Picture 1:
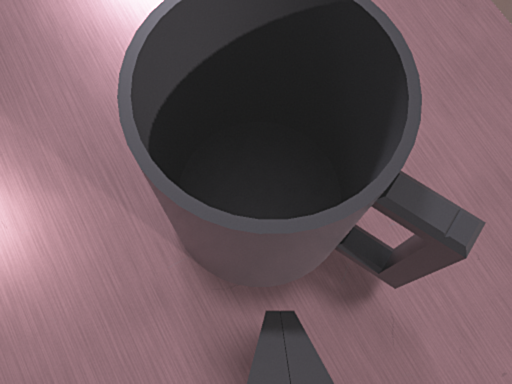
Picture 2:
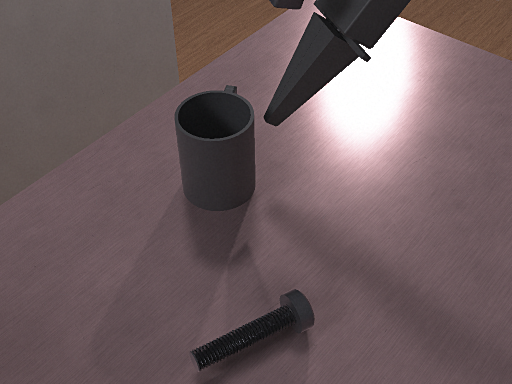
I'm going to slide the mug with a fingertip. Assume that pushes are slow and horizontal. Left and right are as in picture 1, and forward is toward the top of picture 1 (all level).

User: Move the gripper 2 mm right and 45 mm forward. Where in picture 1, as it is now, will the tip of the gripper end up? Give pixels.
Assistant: [284, 183]

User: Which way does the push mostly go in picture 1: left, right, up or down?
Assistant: up

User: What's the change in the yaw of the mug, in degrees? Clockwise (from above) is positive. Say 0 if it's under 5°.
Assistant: 0
